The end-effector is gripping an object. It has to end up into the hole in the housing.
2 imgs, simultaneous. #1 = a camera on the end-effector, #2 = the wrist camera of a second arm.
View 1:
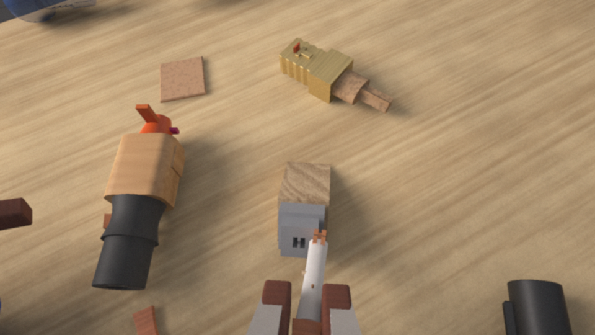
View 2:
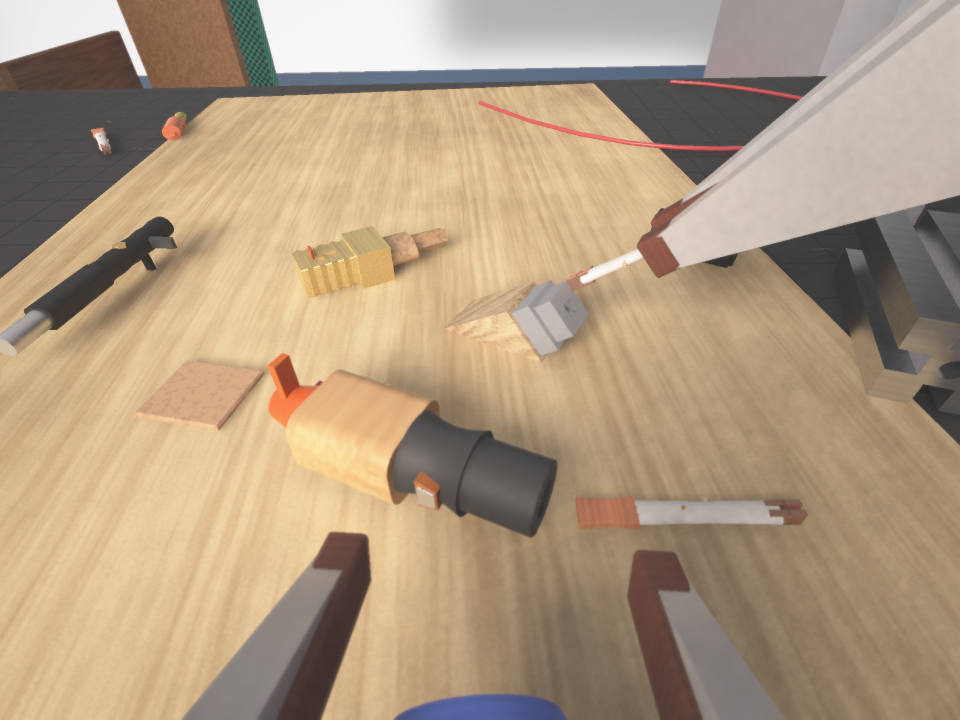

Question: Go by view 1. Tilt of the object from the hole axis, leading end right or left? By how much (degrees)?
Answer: Right, 2 deg

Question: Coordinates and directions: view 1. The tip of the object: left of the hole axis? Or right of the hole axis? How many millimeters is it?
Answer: Right, 7.5 mm

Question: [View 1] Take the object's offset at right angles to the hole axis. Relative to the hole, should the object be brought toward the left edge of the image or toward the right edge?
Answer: It should be brought toward the left edge.

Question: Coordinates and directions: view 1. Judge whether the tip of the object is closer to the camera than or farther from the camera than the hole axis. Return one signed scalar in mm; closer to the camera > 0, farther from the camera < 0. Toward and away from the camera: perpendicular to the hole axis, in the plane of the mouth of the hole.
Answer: 5.5

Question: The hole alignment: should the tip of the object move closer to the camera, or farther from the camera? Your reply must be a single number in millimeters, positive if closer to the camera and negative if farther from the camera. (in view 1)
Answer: -5.5

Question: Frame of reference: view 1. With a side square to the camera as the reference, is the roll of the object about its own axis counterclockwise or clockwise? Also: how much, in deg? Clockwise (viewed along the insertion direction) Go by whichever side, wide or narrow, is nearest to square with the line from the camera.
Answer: Counterclockwise, 2 deg

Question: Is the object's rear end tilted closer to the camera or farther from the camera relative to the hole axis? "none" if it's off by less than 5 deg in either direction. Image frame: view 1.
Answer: none
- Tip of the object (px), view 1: (320, 234)
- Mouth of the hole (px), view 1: (298, 242)
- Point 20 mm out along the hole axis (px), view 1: (292, 279)
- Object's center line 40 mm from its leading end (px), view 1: (307, 322)
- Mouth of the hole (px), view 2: (570, 307)
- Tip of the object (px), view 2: (572, 283)
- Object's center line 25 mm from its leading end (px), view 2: (636, 255)
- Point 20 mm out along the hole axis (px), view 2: (622, 286)
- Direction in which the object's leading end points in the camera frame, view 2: [-0.64, 0.21, 0.74]
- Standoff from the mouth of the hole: 0.4 mm
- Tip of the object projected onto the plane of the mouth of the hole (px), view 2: (571, 283)
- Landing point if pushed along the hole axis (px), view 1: (320, 233)

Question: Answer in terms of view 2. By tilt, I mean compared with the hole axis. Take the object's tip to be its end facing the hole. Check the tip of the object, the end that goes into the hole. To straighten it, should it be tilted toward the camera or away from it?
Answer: Toward the camera
